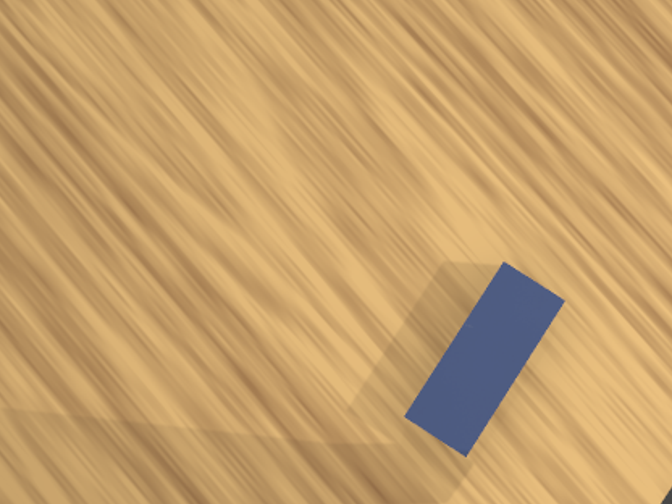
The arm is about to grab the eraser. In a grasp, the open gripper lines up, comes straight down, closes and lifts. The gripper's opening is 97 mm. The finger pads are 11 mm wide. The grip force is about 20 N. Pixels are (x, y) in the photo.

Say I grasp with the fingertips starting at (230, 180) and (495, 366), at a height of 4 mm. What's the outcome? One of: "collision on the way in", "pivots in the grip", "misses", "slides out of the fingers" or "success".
collision on the way in
